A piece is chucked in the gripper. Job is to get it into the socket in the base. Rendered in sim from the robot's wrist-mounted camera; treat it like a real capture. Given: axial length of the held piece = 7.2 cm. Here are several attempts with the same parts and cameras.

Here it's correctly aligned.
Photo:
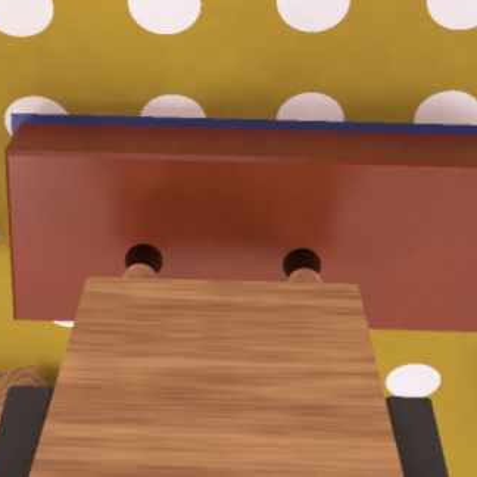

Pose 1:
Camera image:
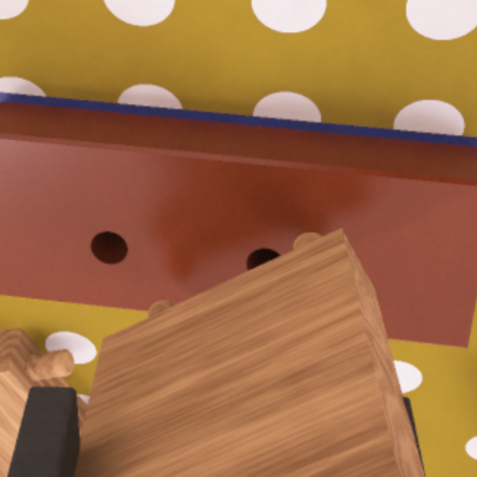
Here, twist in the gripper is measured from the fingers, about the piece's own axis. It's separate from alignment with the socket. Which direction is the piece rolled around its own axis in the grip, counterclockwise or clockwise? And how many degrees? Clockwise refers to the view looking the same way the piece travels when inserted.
Counterclockwise, 29°

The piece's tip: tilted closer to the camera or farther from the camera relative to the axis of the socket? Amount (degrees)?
Farther, 5°

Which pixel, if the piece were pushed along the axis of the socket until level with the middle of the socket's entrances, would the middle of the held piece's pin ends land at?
x=239, y=263

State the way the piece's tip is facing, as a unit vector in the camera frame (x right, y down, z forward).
[0.02, -0.31, 0.95]

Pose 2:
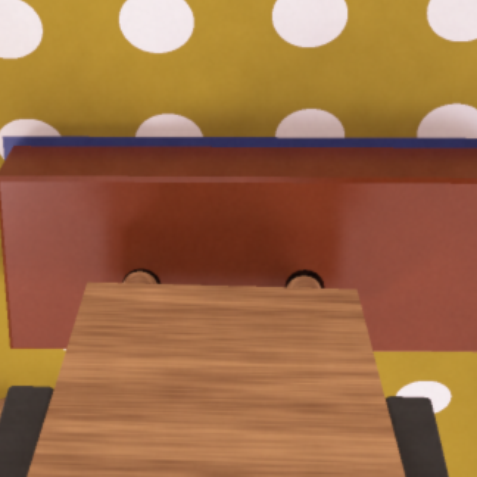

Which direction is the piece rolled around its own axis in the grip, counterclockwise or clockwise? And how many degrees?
0°

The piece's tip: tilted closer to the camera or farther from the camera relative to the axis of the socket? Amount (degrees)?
Farther, 2°

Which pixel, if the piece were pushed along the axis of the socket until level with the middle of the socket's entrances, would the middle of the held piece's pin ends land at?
x=221, y=286

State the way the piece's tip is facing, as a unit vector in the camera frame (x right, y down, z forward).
[0.01, -0.27, 0.96]

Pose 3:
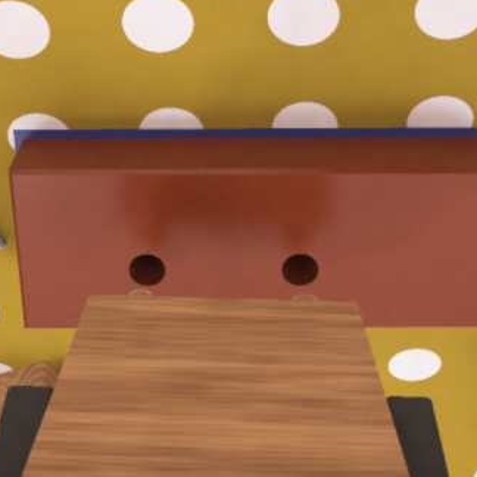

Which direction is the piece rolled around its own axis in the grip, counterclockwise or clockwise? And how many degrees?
0°

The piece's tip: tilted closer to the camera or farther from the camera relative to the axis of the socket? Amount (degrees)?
Farther, 10°

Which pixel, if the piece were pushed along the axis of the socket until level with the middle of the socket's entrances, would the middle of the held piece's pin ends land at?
x=223, y=271

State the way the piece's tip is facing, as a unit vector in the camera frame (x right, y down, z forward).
[0.02, -0.19, 0.98]

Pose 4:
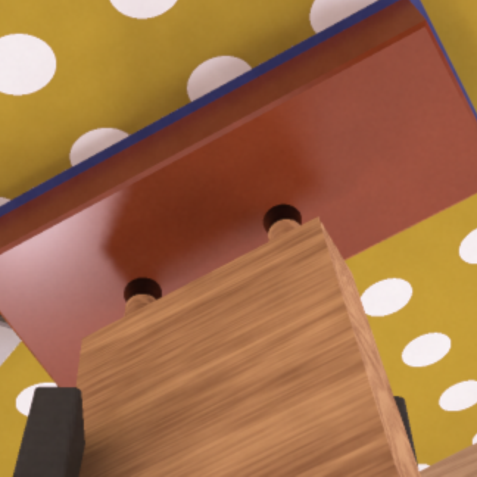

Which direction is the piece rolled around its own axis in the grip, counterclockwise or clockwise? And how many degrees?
Counterclockwise, 31°

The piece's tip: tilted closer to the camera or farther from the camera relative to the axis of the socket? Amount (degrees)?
0°

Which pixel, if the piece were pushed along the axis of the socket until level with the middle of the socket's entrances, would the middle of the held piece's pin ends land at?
x=211, y=258

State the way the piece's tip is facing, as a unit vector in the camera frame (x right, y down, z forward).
[-0.06, -0.36, 0.93]

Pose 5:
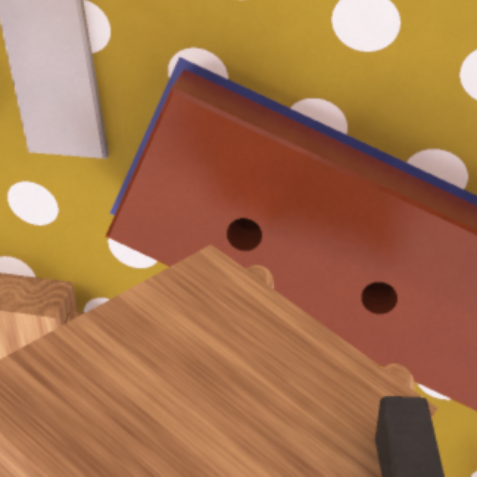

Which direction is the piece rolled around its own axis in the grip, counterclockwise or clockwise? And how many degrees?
Clockwise, 26°

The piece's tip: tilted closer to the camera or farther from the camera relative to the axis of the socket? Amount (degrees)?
Farther, 7°

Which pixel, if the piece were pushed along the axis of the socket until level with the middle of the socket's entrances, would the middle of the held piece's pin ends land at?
x=329, y=274

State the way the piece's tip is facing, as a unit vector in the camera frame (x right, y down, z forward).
[0.47, -0.11, 0.88]

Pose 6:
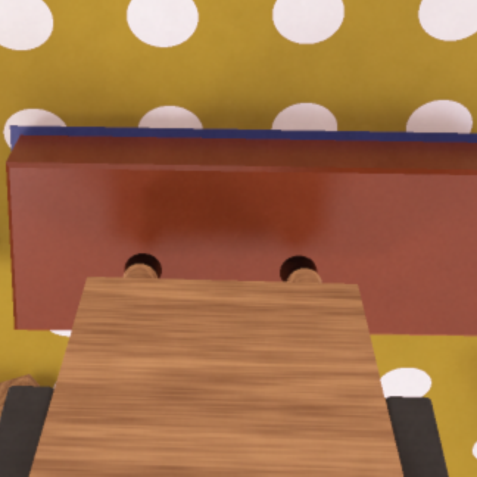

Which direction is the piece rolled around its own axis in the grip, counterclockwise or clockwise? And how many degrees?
0°

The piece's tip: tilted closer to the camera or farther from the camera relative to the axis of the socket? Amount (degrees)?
0°

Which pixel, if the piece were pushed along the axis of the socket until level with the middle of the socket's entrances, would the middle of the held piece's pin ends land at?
x=221, y=256

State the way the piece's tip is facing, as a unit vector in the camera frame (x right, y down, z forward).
[0.02, -0.31, 0.95]

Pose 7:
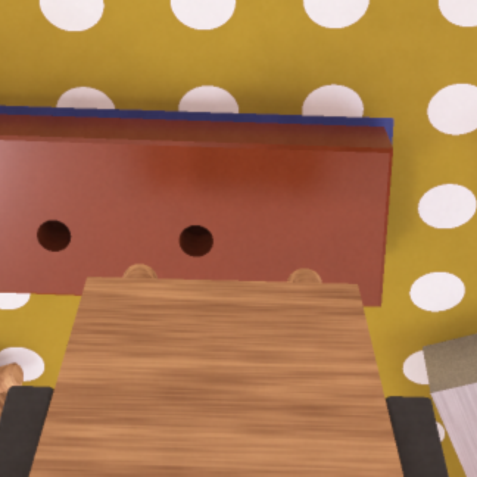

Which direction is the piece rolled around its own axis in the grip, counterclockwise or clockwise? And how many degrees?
0°

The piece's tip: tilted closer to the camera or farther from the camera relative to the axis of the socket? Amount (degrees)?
Closer, 3°

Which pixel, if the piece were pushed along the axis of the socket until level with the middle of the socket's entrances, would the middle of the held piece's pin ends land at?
x=226, y=224

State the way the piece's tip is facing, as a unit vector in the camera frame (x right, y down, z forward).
[0.02, -0.31, 0.95]
